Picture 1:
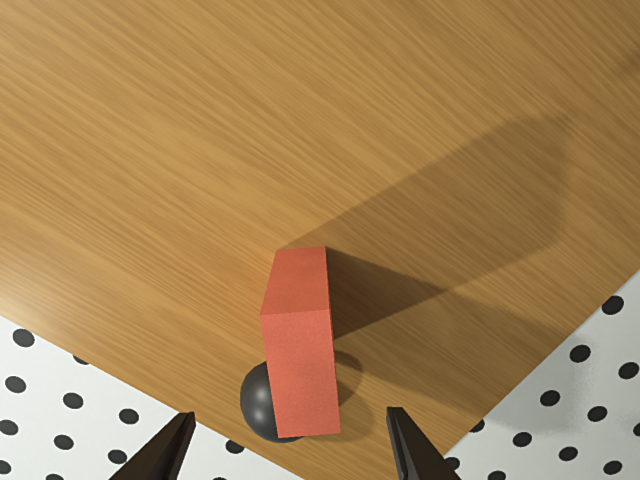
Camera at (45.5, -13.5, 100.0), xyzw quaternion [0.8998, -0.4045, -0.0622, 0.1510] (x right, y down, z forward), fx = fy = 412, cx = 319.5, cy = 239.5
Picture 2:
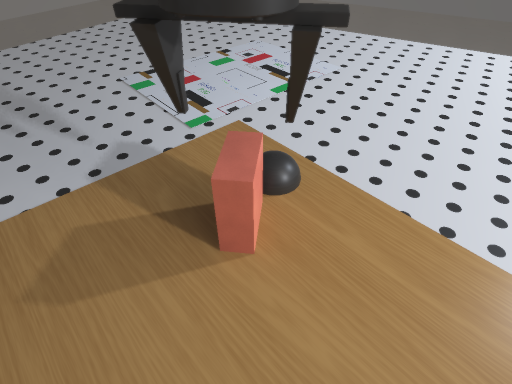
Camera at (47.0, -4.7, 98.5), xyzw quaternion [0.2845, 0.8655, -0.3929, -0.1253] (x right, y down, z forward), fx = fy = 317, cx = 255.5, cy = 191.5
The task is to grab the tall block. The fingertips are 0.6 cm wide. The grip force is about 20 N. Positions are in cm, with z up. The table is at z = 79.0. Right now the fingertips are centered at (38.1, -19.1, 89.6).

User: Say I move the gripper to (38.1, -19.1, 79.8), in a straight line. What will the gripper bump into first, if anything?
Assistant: The tall block

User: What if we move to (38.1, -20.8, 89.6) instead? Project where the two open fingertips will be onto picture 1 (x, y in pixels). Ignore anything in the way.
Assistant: (239, 446) and (424, 441)

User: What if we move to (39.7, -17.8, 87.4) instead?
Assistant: (212, 322) and (383, 318)

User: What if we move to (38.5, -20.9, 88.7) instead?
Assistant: (255, 417) and (428, 413)

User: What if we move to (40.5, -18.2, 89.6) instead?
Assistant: (220, 351) and (422, 346)

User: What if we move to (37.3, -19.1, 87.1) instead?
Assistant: (202, 380) and (360, 376)

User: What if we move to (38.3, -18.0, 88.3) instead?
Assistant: (184, 367) and (361, 362)

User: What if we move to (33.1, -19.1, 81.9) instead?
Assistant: (179, 367) and (293, 364)
